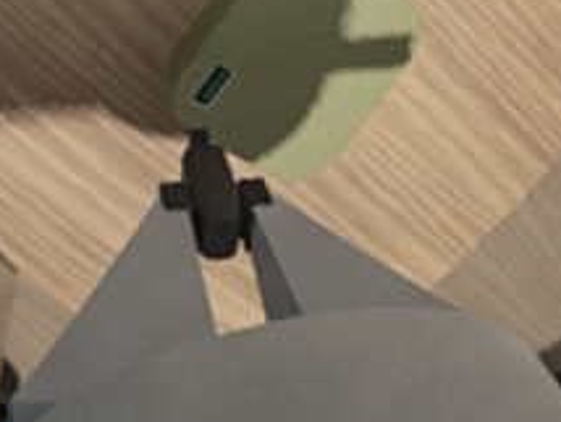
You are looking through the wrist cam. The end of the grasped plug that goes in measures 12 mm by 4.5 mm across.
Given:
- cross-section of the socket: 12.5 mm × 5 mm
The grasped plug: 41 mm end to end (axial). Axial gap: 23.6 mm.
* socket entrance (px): (212, 85)
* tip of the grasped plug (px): (196, 148)
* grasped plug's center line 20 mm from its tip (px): (207, 188)
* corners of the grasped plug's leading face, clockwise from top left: (188, 127), (206, 127), (205, 169), (186, 169)
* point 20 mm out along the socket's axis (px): (223, 115)
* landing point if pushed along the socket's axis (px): (187, 110)
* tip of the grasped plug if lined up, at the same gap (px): (225, 121)

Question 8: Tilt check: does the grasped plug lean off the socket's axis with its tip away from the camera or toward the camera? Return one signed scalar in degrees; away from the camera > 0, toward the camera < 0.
0

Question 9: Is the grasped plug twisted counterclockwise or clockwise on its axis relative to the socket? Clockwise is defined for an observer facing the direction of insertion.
counterclockwise

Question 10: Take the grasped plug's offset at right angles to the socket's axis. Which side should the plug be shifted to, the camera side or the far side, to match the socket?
The camera side, 5.1 mm.

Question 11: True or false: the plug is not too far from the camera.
False

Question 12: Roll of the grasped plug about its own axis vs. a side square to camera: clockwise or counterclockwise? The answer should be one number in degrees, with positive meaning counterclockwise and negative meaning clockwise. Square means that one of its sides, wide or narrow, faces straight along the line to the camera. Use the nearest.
-14
